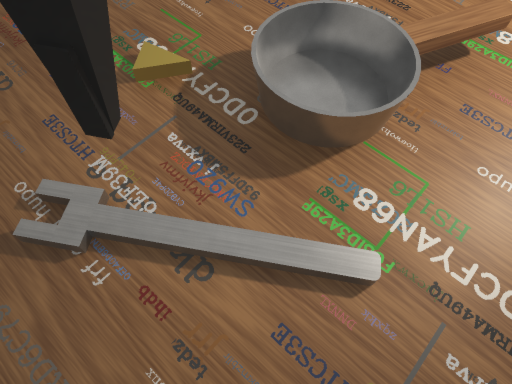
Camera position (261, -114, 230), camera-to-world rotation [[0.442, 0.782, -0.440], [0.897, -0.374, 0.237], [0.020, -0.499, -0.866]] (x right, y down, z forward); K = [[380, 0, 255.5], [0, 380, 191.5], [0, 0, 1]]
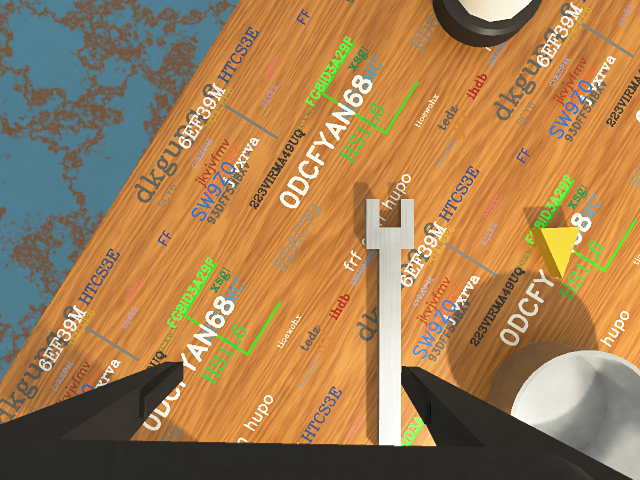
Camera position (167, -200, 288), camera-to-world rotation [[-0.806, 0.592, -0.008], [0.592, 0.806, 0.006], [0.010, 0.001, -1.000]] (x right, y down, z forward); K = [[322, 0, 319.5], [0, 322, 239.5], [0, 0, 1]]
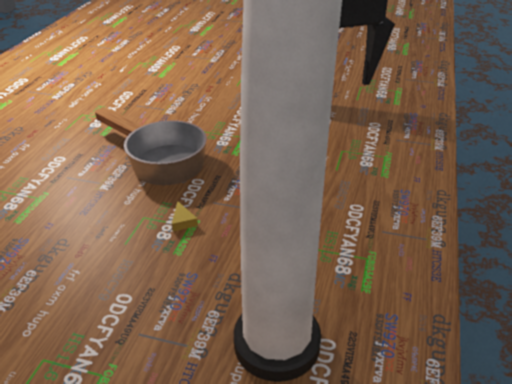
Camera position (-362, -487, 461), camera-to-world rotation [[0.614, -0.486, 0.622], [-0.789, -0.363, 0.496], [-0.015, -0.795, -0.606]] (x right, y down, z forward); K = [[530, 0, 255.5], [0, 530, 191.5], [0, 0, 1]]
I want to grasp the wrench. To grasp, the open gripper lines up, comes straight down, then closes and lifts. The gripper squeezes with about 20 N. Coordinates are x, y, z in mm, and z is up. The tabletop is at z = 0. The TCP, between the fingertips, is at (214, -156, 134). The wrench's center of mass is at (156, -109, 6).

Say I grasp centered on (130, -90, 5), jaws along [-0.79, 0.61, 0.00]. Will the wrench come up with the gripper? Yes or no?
Yes
